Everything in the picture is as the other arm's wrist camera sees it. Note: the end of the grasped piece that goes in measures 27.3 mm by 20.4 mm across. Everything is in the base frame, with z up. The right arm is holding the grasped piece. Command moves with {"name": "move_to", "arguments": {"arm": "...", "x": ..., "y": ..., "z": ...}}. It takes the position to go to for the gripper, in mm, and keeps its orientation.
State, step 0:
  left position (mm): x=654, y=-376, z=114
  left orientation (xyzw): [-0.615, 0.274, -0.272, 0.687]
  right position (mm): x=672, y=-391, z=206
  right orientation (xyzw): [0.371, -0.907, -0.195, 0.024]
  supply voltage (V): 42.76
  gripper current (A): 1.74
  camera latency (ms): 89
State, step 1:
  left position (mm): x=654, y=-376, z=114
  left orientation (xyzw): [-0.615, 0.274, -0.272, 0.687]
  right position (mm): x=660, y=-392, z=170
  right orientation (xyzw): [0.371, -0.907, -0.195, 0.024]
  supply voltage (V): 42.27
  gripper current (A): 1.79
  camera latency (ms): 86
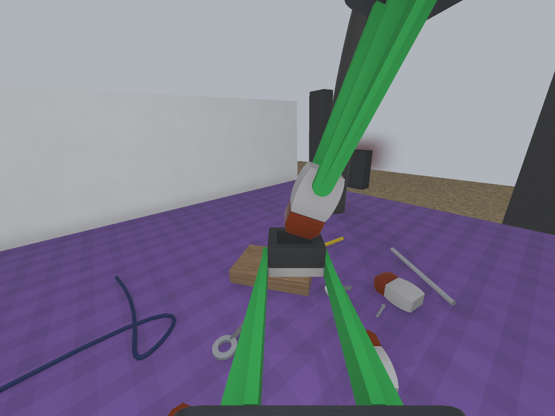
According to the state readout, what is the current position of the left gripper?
x=654, y=-376, z=114
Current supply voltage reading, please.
42.27 V
